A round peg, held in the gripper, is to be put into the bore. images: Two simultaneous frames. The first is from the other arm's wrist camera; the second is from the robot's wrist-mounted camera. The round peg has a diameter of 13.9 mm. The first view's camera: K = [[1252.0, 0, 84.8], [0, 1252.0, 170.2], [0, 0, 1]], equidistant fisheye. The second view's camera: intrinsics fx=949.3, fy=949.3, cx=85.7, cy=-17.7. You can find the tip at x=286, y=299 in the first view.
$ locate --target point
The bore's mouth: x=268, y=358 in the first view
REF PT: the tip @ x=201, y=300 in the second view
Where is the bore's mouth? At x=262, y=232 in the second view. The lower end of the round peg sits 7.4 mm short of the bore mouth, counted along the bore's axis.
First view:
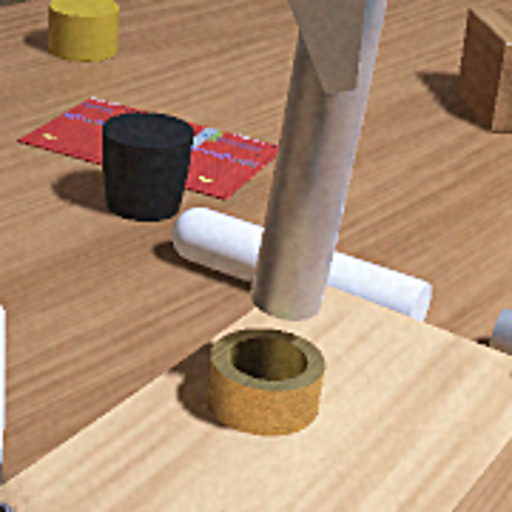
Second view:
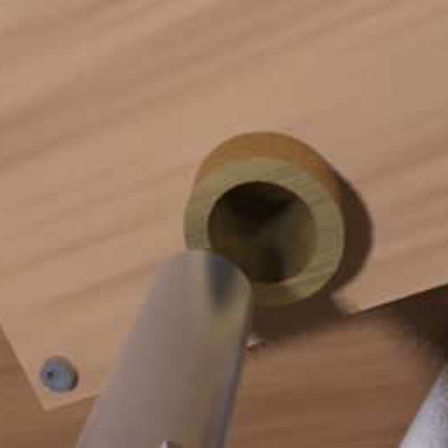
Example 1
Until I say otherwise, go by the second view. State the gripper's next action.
Swing the round peg's rear end 5 degrees further from the camera, pivoting on its tip. Move the round peg 6.1 mm to the right and 7.9 mm nearer to the camera. Then slide it straight in.
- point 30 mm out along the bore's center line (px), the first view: x=287, y=214
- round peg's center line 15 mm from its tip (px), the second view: x=183, y=356
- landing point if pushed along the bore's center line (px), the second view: x=208, y=273
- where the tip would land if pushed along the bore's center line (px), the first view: x=281, y=332

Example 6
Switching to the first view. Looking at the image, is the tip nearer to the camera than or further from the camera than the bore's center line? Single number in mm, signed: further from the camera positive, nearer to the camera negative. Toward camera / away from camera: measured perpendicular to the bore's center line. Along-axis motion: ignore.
9.8

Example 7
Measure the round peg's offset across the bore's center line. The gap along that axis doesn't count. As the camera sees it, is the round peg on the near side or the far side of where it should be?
the far side
